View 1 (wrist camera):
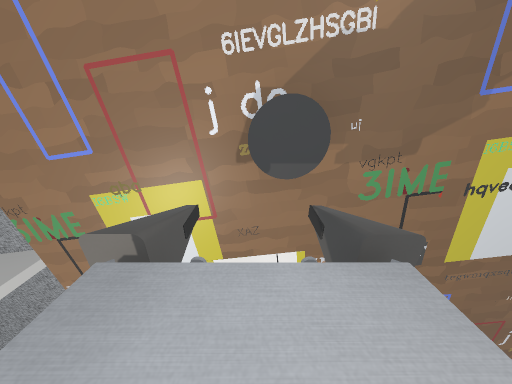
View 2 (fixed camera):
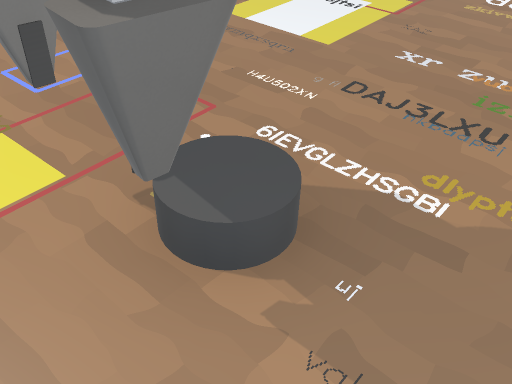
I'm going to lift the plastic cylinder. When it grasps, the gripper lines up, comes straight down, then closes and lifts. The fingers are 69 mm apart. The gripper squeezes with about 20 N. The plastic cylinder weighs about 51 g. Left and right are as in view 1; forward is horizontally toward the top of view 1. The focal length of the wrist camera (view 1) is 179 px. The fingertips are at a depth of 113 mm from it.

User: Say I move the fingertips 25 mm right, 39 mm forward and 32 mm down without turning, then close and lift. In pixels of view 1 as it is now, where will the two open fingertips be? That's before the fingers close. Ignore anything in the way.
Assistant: (240, 139) and (337, 140)

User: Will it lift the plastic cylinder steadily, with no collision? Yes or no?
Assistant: Yes

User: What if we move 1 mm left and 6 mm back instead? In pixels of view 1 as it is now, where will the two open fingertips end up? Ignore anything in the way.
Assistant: (198, 218) and (306, 218)

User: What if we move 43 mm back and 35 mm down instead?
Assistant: (216, 233) and (292, 233)

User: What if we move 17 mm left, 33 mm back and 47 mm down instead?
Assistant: (199, 216) and (272, 217)

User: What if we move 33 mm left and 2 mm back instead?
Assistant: (146, 213) and (256, 213)
